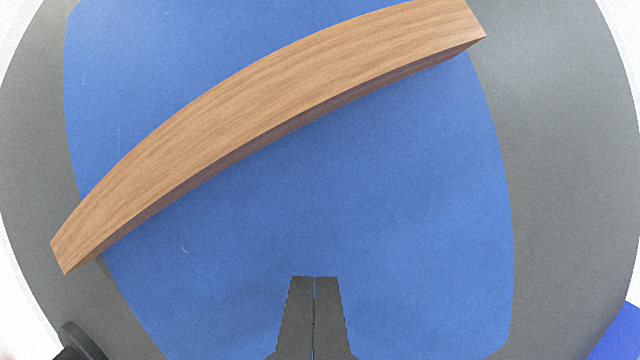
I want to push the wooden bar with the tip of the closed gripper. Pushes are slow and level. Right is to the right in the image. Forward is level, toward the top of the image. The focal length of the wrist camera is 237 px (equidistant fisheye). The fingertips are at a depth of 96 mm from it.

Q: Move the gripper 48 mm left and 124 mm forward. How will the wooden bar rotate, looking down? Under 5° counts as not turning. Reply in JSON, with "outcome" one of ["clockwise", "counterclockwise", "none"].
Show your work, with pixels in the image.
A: The push goes from [314, 295] to [206, 19].
In the image, it goes mostly up.
The center of mass is at [189, 153].
The push's line passes right of the center of mass.
Pushing up, right of the center of mass, turns it counterclockwise.
Answer: {"outcome": "counterclockwise"}
